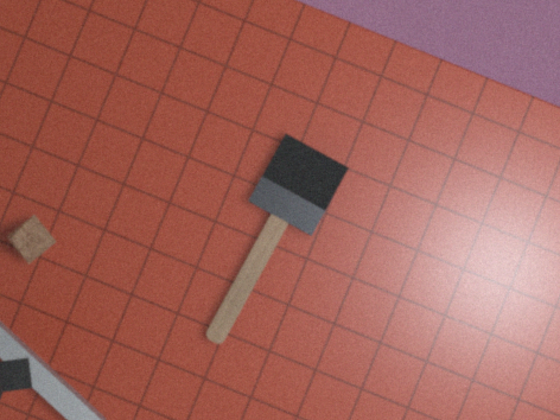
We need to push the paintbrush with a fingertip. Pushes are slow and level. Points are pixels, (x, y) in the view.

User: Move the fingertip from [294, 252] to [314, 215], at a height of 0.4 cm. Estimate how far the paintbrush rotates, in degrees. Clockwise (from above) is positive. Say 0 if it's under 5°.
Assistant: -14

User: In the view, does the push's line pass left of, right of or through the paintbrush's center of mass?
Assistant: Right of it

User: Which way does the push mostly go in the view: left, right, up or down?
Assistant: up
